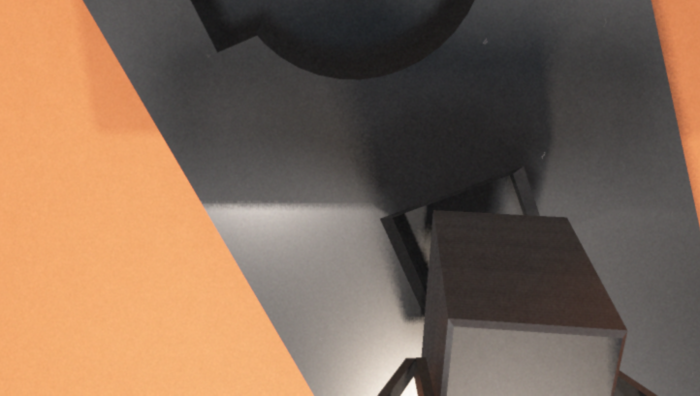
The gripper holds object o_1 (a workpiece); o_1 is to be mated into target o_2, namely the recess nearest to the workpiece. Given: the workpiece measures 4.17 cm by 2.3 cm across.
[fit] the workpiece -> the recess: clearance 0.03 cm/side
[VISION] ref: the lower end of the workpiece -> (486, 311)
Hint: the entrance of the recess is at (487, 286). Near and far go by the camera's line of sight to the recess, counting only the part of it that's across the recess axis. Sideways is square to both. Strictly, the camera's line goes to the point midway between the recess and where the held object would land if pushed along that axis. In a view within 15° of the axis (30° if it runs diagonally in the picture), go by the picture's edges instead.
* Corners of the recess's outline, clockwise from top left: (393, 223), (515, 179), (572, 344), (462, 378)
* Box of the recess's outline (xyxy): [393, 179, 572, 378]
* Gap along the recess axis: 7.3 mm
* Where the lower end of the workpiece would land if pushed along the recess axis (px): (478, 287)
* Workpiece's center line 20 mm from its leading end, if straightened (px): (514, 390)

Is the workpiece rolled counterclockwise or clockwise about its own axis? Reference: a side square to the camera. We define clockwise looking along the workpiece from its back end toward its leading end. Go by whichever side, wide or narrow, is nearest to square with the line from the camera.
Clockwise

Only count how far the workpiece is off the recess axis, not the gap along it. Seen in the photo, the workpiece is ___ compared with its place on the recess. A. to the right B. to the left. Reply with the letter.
B

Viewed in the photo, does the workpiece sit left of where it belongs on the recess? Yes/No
Yes

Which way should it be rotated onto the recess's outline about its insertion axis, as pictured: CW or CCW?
CCW

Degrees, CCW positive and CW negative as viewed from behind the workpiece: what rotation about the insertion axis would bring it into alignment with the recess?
24°

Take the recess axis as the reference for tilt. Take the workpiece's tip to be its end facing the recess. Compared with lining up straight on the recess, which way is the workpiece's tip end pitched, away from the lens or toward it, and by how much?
Away from the lens, 7°

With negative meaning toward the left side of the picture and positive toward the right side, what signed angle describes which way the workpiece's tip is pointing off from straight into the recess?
+4°

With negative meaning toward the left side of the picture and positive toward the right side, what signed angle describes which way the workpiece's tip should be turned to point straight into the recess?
-4°
